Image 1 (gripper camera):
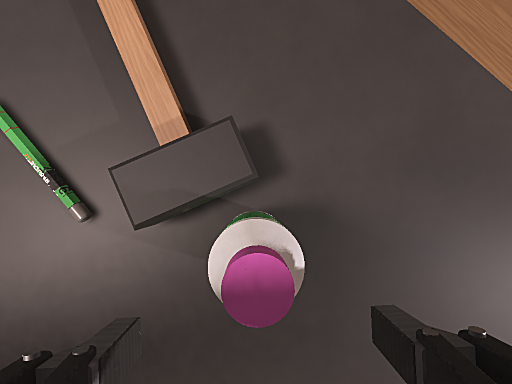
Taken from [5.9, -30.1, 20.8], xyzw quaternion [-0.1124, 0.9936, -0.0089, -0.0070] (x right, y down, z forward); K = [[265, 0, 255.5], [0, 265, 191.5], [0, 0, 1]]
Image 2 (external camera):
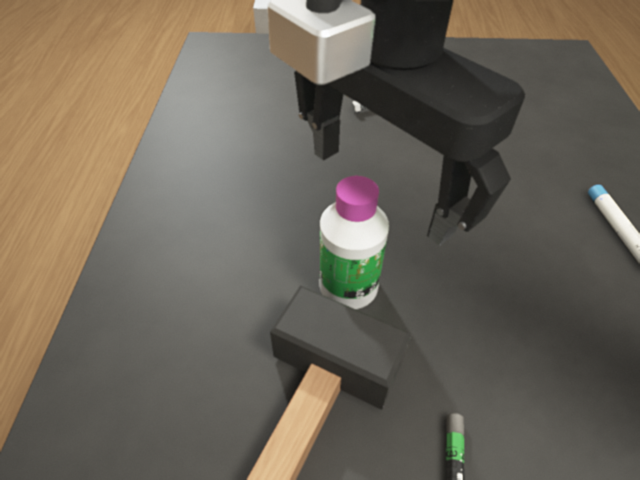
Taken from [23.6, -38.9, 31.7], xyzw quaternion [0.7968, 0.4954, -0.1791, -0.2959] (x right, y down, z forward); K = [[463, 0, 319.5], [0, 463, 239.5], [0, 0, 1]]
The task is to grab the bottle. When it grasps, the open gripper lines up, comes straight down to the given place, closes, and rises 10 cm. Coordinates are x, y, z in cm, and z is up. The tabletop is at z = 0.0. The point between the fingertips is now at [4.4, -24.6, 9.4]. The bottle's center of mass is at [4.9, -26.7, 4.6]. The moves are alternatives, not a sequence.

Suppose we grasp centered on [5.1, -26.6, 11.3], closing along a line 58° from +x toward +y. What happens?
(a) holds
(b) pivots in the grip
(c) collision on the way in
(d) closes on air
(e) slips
d

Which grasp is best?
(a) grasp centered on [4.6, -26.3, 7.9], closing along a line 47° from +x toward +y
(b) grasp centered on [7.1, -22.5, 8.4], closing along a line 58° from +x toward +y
(a)

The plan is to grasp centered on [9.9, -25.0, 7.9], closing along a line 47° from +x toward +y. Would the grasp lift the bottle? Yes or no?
No

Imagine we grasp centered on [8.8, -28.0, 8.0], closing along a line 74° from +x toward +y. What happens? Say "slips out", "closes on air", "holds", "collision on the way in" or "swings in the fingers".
closes on air

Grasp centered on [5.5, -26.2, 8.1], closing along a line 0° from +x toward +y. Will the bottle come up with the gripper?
Yes

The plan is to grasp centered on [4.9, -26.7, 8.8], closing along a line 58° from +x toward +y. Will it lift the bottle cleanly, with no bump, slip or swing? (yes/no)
yes

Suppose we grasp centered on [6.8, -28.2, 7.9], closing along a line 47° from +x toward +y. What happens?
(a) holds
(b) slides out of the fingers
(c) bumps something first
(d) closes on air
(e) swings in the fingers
b

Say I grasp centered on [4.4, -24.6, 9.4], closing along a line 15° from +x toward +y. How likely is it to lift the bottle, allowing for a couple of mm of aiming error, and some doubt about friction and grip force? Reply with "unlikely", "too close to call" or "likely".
unlikely

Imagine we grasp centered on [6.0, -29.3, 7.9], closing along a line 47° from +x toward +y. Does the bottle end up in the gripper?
No
